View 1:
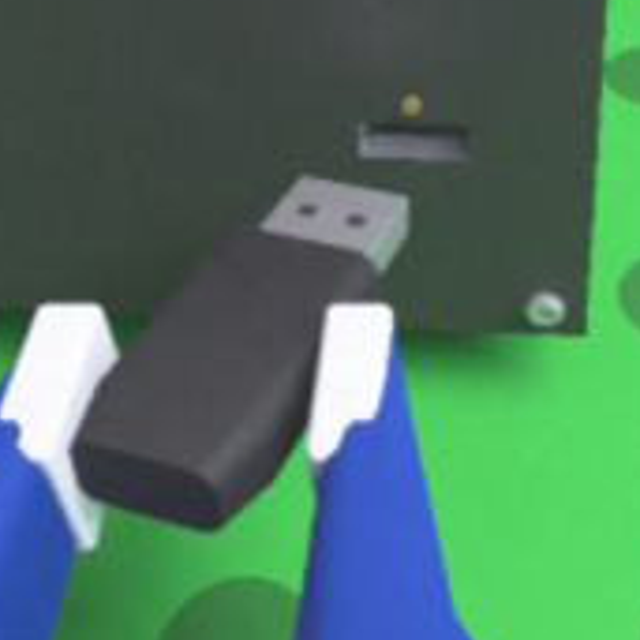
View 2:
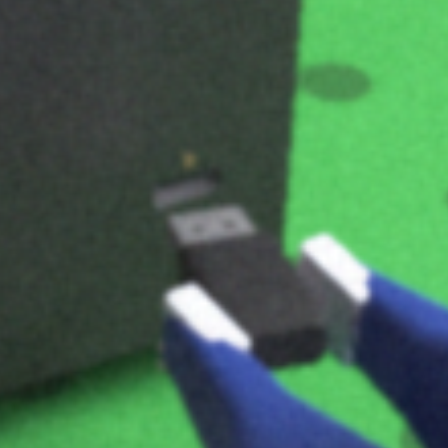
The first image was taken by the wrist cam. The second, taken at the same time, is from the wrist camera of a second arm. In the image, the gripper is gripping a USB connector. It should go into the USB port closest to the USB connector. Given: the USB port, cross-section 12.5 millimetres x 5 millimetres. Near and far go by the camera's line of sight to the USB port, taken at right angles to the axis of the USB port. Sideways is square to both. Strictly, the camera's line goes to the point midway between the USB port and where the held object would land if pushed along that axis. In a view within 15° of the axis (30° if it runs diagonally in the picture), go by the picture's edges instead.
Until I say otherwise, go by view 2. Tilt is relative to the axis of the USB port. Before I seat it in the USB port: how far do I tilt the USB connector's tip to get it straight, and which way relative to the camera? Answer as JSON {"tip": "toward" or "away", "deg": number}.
{"tip": "toward", "deg": 15}
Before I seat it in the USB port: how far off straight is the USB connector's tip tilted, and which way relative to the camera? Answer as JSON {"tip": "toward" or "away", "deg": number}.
{"tip": "away", "deg": 15}
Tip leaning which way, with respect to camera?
Away from the camera.
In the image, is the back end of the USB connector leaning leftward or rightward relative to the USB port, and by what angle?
Leftward, 6°
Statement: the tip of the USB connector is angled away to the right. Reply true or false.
true
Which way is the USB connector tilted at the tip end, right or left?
Right
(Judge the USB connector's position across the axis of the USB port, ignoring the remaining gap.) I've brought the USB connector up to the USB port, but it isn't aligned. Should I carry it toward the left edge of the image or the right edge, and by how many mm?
The right edge, 2 mm
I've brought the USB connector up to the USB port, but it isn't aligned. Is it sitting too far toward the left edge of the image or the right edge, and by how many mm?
The left edge, 2 mm
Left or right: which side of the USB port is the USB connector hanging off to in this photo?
left
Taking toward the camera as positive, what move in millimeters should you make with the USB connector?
-4 mm
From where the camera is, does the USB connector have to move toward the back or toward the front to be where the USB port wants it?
back
